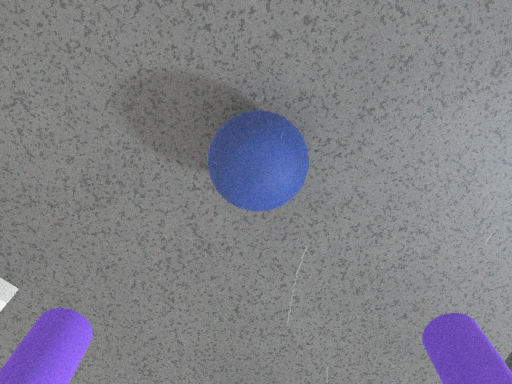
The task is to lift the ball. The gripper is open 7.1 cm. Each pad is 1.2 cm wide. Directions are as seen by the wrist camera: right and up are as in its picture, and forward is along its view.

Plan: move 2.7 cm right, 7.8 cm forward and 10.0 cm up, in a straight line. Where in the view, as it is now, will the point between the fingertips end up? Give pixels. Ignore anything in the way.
(322, 21)

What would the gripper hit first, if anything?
Nothing

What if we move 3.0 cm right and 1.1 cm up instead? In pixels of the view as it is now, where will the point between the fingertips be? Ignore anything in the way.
(396, 278)

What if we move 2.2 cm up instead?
(257, 228)
